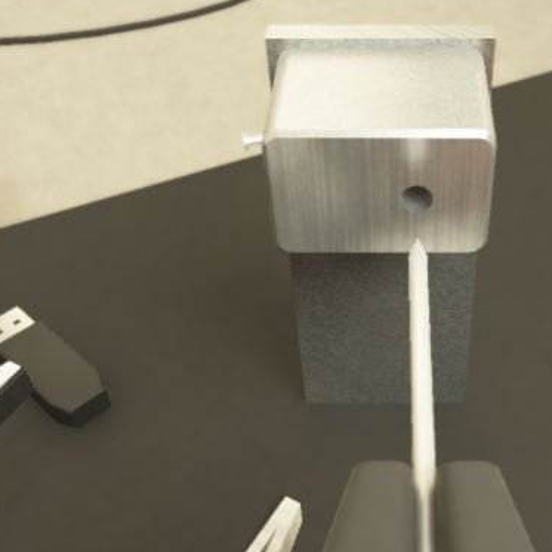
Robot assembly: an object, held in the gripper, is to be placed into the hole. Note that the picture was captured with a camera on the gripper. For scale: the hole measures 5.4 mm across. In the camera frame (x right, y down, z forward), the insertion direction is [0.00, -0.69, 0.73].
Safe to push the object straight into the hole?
Yes. It's lined up and straight, so guide it straight in.
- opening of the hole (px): (416, 199)
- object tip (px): (417, 239)
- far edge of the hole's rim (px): (417, 211)
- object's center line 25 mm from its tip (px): (420, 356)
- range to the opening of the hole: 14.3 cm
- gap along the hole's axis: 10.0 mm
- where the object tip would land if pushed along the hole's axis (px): (416, 201)
